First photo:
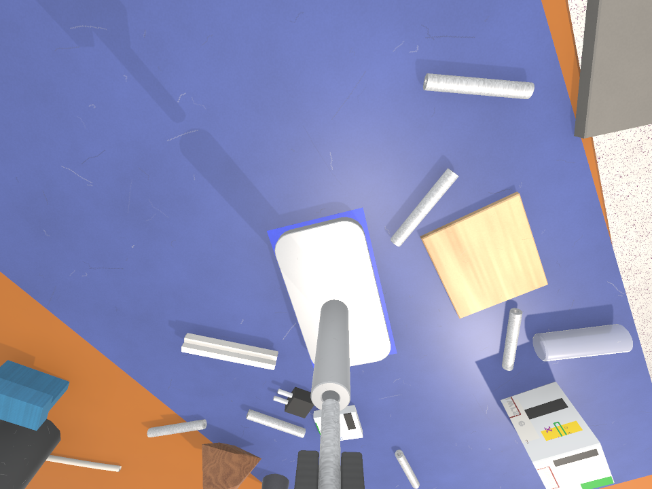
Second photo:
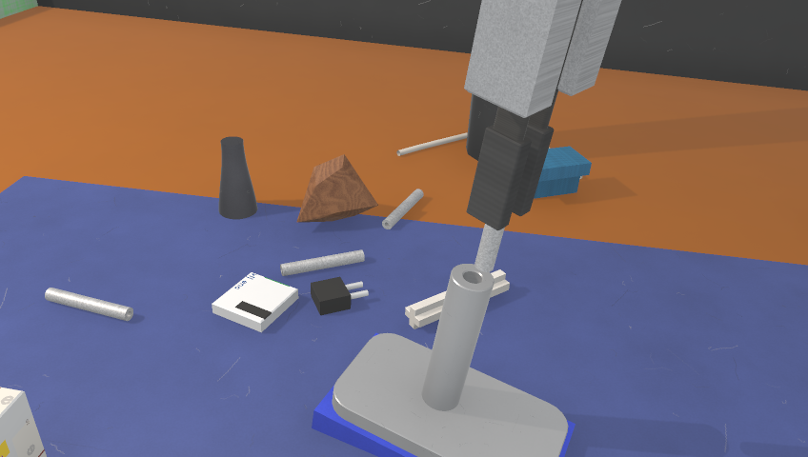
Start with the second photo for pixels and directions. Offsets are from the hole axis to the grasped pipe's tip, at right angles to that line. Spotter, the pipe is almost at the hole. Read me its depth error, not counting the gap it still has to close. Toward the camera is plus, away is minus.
+2 mm
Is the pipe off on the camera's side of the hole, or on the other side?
the camera's side
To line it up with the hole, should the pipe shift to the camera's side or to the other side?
the other side
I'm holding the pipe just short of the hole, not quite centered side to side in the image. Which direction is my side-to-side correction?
Leftward.
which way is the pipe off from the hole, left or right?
right
